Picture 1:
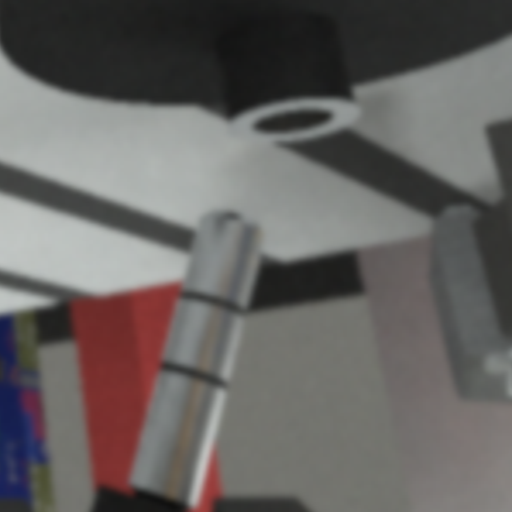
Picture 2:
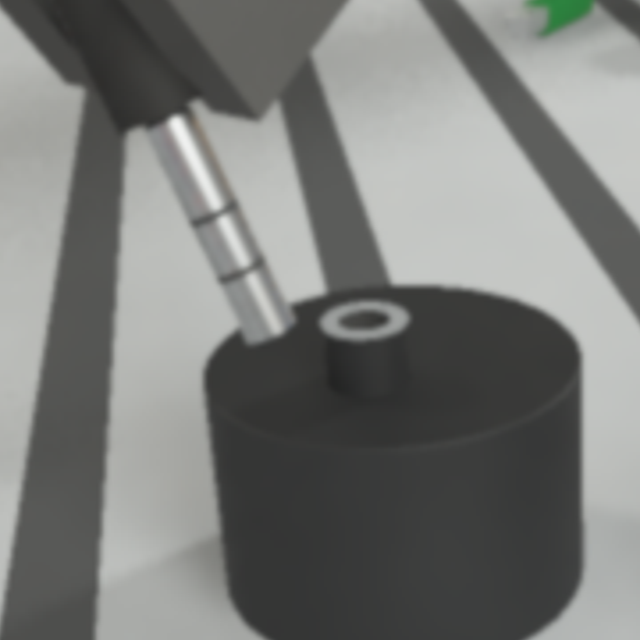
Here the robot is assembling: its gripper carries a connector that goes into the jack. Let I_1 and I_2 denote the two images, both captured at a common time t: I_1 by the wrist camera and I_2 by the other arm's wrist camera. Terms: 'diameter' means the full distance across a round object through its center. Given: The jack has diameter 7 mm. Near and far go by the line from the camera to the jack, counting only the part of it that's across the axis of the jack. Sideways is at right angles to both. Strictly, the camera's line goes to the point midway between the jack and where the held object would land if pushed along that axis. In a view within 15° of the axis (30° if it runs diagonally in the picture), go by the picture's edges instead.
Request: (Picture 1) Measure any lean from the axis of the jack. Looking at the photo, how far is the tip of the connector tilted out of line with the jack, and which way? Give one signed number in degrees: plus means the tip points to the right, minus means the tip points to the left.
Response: 21.8°
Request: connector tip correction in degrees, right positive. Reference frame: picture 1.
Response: -21.8
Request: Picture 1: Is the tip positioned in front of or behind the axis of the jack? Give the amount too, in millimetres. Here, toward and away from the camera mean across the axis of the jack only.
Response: behind, 16 mm
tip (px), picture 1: (234, 217)
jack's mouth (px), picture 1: (292, 121)
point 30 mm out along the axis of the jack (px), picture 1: (359, 460)
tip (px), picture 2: (274, 337)
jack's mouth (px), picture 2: (364, 320)
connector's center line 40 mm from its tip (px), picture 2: (125, 31)
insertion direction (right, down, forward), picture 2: [0.07, 0.91, 0.42]
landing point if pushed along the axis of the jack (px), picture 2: (277, 369)
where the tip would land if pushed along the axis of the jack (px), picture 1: (227, 176)
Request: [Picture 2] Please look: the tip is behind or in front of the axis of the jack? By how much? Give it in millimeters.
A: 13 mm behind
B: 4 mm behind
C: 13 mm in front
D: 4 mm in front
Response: C
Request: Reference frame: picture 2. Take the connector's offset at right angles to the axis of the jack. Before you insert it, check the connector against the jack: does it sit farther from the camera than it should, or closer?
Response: Closer
